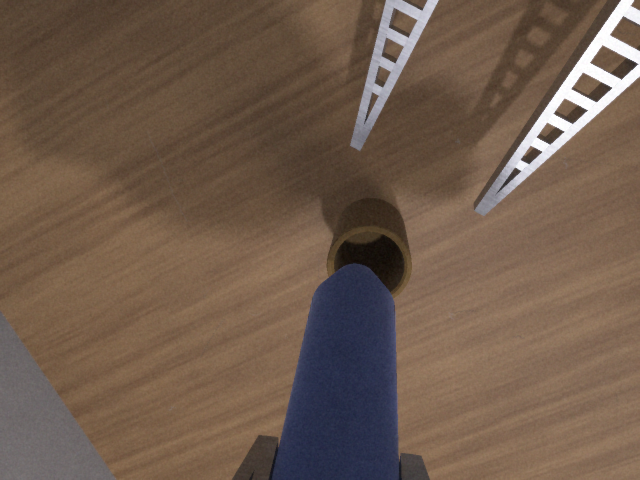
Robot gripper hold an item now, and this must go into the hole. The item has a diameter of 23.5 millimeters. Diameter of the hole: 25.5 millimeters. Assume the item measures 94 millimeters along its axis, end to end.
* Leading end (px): (355, 282)
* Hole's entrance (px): (368, 266)
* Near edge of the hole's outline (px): (371, 232)
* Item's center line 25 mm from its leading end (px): (350, 332)
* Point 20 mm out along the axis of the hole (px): (368, 286)
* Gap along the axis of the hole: 31.2 mm
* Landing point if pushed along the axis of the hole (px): (358, 252)

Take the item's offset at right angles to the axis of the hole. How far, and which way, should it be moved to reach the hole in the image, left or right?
4.0 mm right

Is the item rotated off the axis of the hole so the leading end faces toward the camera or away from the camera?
Toward

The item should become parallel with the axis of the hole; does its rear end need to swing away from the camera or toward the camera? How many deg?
Toward, 11°

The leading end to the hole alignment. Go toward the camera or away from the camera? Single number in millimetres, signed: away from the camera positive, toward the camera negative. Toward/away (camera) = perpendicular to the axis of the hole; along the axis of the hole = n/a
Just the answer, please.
4.9

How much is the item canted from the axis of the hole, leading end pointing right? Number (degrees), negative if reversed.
0
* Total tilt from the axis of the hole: 11°
